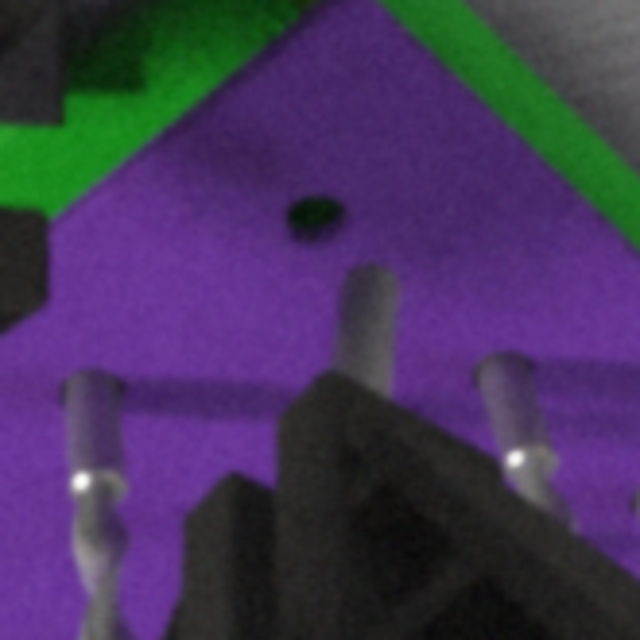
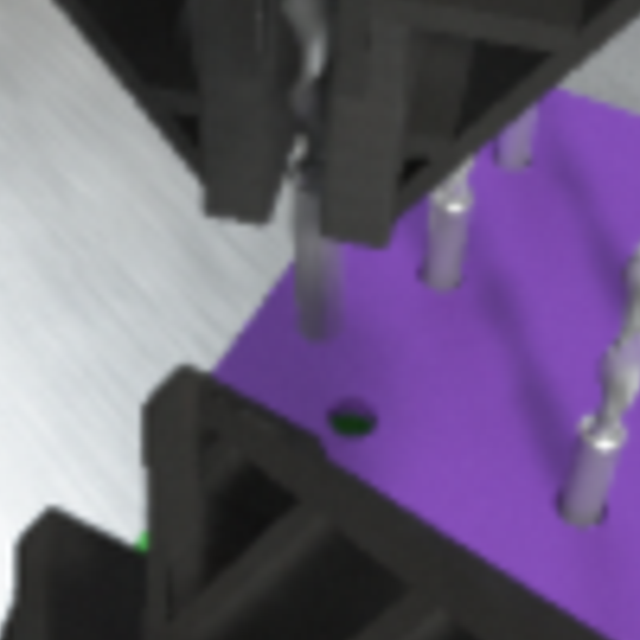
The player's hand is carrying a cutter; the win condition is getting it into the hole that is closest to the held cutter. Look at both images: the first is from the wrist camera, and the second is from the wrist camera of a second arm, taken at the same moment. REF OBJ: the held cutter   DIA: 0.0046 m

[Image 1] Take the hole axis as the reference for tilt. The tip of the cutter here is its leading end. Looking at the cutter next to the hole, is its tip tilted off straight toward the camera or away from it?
Its tip is tilted off away from the camera.
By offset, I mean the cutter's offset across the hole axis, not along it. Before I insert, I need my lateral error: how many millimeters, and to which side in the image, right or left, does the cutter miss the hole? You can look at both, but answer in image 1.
3.0 mm, right
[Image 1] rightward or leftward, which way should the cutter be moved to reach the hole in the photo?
leftward
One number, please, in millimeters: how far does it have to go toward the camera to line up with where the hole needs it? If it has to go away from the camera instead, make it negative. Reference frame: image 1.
-3.1 mm
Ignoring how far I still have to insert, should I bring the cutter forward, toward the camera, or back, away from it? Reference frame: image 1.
I should bring it back.
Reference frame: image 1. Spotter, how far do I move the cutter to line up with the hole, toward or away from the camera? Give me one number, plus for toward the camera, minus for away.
-3.1 mm
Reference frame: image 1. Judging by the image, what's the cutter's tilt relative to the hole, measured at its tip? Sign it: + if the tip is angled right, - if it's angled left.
10.6°
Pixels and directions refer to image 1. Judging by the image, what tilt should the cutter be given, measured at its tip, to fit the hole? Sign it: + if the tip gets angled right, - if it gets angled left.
-10.6°
